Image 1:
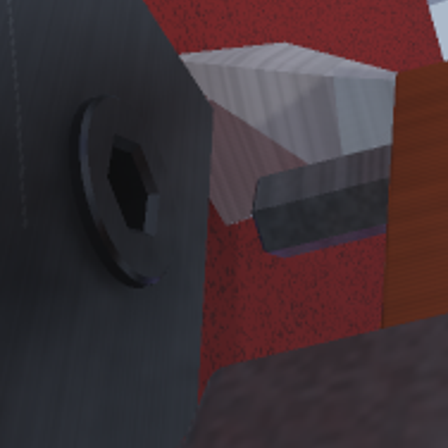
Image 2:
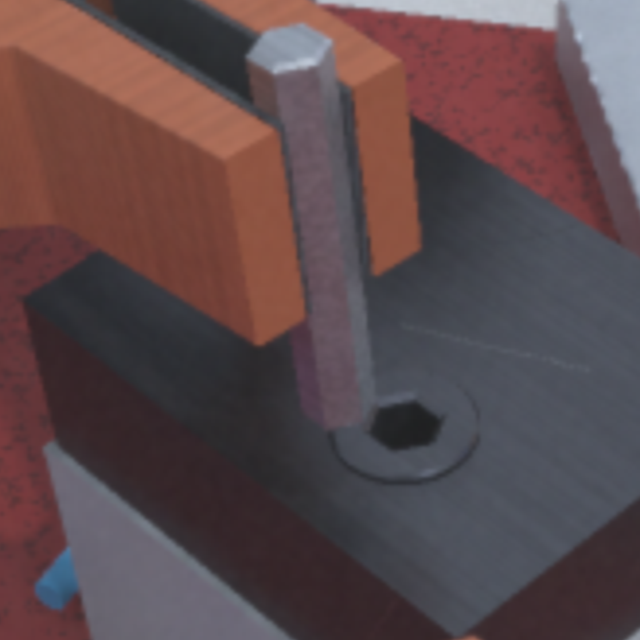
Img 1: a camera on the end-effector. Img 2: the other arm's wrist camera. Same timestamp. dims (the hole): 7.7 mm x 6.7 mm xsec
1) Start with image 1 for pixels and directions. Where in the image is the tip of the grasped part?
(267, 219)

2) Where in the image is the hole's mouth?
(134, 186)

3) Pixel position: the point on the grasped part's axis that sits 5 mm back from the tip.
(321, 205)

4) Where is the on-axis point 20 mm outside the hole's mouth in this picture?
(367, 111)

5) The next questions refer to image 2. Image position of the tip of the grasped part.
(339, 408)

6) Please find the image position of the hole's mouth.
(404, 421)

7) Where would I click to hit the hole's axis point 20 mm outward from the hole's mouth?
(397, 272)

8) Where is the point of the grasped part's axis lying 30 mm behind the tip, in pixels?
(303, 145)

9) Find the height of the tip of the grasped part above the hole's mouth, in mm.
8 mm

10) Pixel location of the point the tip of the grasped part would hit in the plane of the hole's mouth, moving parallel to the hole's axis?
(344, 463)

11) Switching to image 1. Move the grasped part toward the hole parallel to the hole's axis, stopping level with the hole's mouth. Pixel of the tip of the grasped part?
(180, 246)

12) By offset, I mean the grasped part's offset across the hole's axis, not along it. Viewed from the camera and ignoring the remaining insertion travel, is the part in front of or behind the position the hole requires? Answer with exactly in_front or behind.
behind

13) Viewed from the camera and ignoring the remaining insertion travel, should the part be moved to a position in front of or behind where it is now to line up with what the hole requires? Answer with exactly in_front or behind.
in_front

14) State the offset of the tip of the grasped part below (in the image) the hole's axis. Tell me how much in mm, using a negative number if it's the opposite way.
+6

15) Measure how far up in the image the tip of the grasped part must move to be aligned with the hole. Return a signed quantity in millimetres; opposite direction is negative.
+6

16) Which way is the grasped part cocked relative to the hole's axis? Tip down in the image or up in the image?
up

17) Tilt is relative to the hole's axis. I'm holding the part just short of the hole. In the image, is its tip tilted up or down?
Up

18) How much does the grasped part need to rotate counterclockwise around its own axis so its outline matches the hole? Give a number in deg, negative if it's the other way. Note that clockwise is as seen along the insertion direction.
+3

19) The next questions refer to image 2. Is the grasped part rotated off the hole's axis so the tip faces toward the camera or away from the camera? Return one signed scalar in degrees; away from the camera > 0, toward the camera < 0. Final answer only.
-5

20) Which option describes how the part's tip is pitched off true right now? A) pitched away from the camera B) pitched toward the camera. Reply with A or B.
B
